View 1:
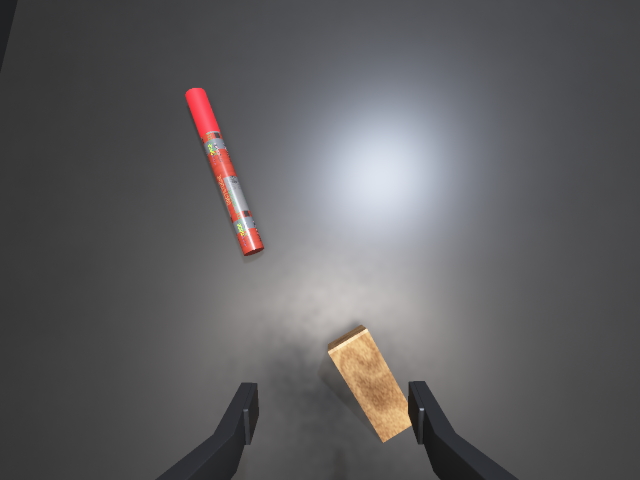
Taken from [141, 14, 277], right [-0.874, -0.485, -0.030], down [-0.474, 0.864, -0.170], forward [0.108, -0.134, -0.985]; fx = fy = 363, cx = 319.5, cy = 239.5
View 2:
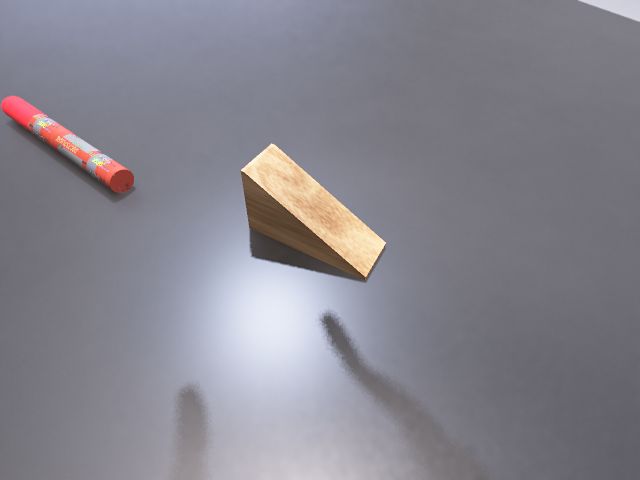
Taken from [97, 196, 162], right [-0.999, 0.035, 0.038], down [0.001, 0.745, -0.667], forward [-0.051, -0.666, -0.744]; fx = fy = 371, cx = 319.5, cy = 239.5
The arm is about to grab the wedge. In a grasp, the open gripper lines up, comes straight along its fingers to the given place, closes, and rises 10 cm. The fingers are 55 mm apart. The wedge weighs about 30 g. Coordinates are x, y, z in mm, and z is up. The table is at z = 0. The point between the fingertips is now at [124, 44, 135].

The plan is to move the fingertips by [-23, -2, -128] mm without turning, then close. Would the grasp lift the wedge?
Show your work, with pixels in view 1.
Open fingertips: [322, 366] and [400, 365]
Their height above the table: 7 mm
Way in: clear.
The fingers overlap it by 25 mm from their tips.
Width at the pads: 40 mm
Once gripped, the pads press on it head-on.
Weight: about 30 g
Center of mass: [365, 371]
The pads can hold that.
Answer: Yes
